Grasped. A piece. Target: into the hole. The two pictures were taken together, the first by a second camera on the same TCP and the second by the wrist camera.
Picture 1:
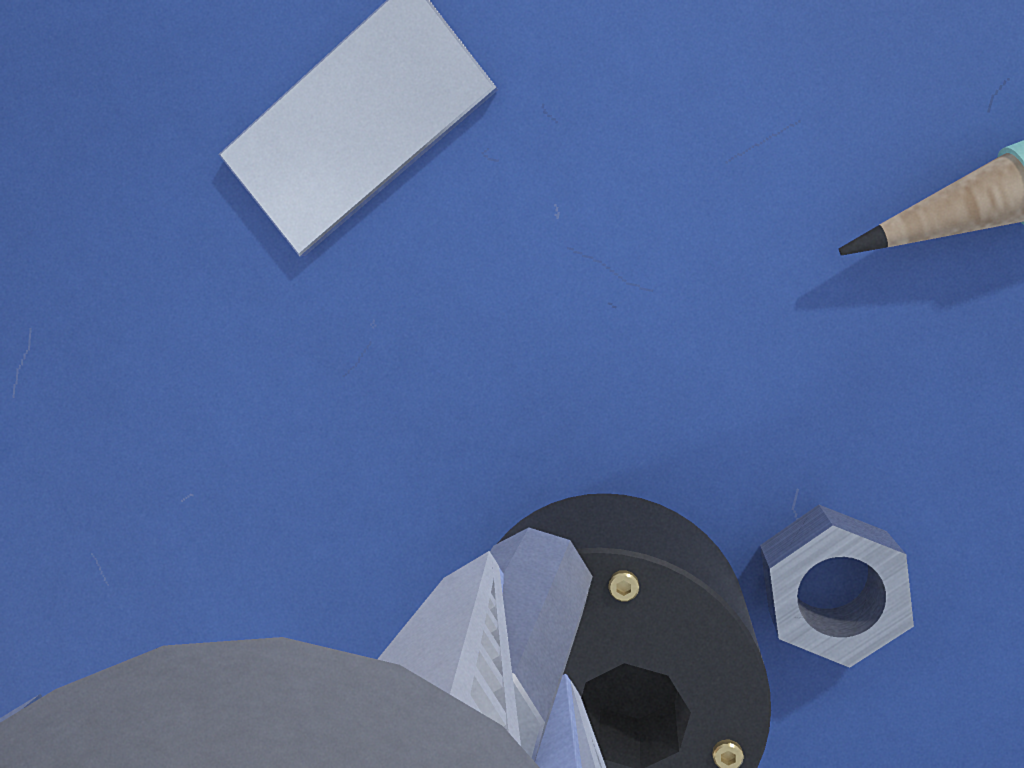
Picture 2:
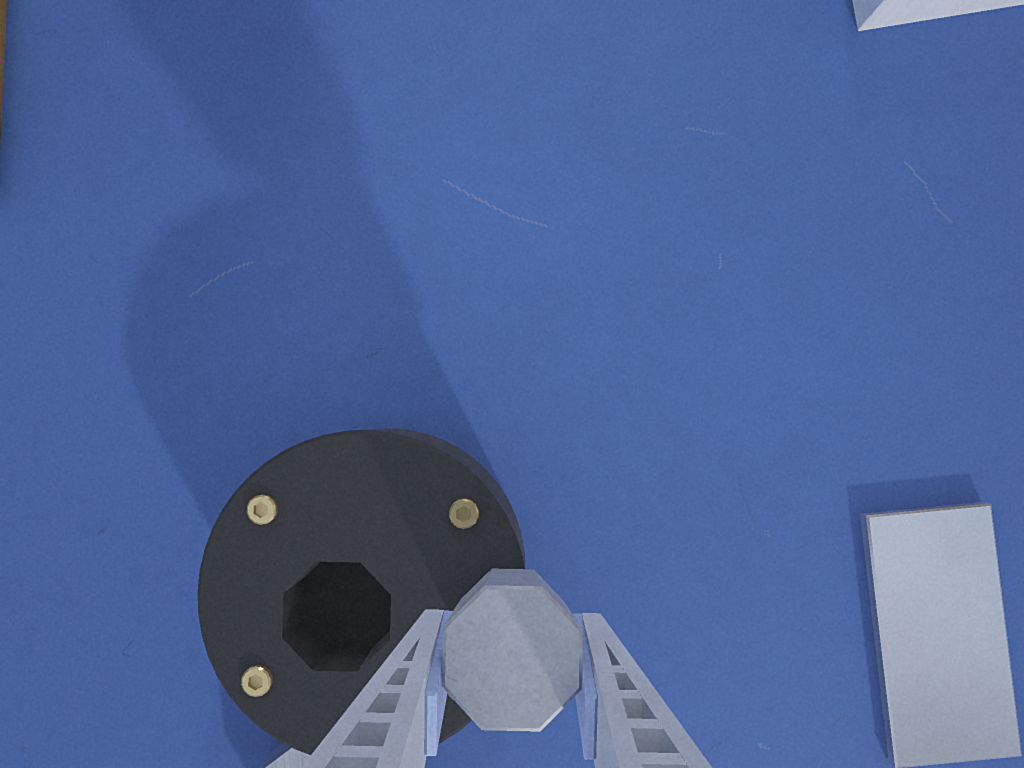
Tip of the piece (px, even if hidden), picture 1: (538, 578)
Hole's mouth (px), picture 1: (632, 717)
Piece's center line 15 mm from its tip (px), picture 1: (524, 609)
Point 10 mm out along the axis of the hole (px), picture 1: (632, 741)
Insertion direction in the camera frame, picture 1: [0.13, -0.17, 0.98]
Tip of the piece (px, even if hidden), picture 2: (511, 620)
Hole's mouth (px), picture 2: (336, 616)
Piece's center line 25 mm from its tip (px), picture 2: (512, 634)
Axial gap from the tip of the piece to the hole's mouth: 3.2 mm
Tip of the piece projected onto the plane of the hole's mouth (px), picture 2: (512, 617)
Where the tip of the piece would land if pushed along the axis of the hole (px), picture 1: (539, 573)
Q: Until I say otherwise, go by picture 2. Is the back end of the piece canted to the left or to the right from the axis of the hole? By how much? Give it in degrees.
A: Right, 0.3°
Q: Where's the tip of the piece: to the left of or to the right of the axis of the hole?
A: Right
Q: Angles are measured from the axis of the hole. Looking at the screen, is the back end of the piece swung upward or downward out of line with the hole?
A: upward
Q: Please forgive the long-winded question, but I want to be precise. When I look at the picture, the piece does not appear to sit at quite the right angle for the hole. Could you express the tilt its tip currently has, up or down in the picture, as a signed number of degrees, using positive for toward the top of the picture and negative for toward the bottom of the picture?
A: -6.5°
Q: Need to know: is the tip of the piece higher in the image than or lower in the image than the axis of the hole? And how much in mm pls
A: Lower, 0.2 mm
